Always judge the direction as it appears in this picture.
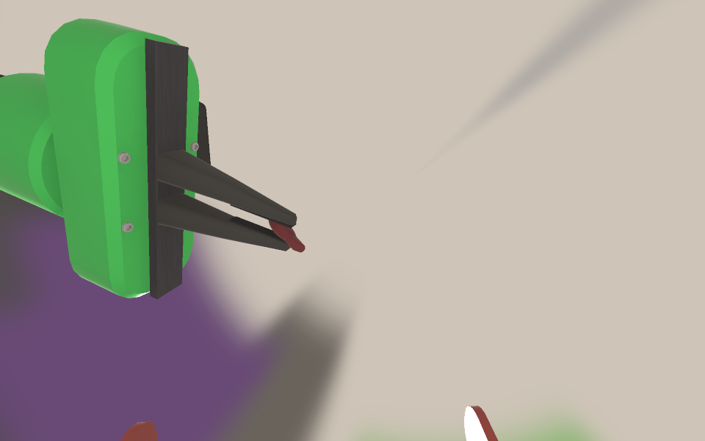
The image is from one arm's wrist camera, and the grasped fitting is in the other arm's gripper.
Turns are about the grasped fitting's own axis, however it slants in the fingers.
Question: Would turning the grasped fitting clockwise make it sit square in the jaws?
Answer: No
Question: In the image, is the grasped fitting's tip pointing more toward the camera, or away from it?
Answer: Toward
